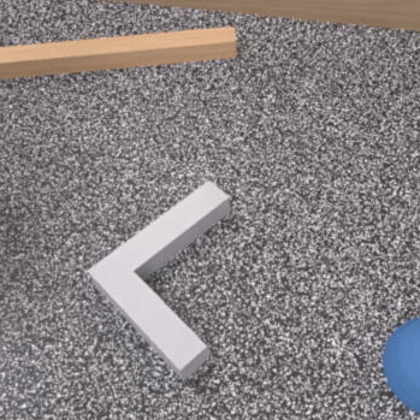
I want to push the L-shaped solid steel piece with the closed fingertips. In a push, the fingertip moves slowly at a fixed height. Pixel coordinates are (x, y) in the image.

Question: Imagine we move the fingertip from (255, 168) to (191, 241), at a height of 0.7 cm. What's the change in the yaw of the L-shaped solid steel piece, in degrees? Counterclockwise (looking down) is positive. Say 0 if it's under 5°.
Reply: 0
